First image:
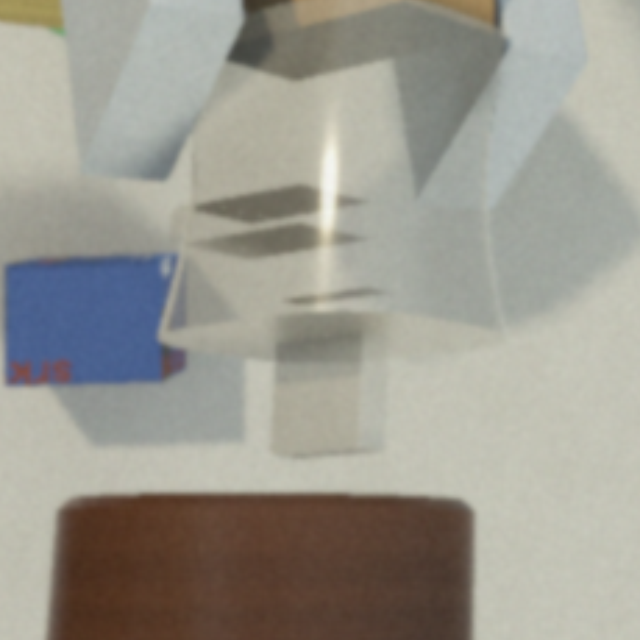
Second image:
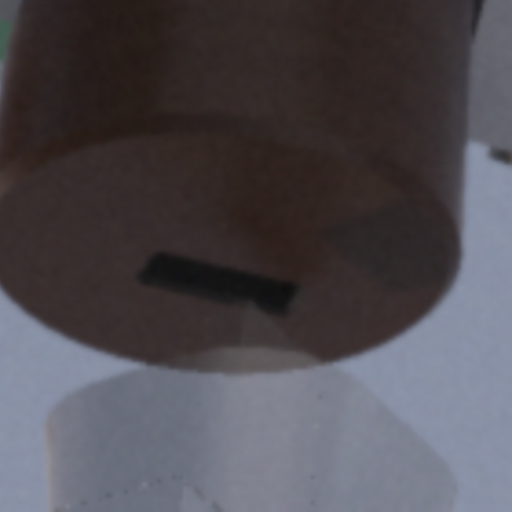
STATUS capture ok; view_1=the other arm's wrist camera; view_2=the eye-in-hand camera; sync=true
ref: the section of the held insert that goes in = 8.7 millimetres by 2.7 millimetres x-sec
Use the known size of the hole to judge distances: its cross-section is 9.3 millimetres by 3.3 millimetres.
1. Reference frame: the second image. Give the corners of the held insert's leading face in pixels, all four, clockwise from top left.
[210, 310], [248, 299], [319, 364], [282, 375]
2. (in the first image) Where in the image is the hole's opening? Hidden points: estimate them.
[282, 498]
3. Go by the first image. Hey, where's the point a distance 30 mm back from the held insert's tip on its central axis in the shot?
[345, 39]
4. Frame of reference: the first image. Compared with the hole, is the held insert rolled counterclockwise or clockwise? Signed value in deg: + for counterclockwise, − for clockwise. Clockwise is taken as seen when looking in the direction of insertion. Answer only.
-38
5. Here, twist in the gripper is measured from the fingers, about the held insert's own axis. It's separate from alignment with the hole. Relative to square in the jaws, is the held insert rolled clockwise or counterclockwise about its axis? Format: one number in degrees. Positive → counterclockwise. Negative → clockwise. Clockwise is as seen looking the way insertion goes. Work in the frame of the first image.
26
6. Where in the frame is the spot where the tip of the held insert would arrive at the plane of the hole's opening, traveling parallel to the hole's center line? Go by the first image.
[325, 498]
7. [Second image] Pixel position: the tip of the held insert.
[265, 338]
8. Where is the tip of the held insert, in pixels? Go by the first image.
[326, 454]
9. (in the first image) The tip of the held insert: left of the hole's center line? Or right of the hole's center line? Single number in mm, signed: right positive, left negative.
2.9
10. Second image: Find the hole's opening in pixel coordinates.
[222, 284]
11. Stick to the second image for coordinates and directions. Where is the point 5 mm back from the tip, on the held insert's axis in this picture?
[258, 416]
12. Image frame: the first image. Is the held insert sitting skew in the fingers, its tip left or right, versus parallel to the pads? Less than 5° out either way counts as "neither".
neither
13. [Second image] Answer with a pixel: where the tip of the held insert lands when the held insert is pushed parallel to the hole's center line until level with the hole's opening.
[270, 292]
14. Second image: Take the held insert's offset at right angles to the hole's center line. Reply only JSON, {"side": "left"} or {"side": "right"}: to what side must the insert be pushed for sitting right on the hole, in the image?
{"side": "left"}
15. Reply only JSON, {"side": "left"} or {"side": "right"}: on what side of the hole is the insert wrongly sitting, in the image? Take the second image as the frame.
{"side": "right"}
